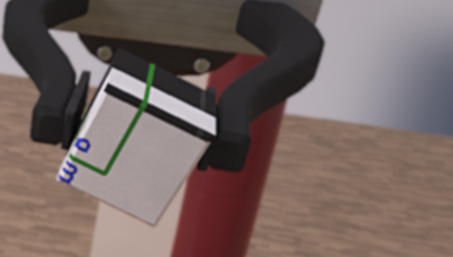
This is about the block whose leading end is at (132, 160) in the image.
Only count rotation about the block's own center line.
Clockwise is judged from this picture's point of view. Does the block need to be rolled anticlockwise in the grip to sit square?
Yes
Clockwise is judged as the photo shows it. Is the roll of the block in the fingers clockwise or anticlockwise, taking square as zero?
Clockwise
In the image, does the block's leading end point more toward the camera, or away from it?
Toward
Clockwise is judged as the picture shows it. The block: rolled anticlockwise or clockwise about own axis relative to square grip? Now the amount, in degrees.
Clockwise, 18.5°
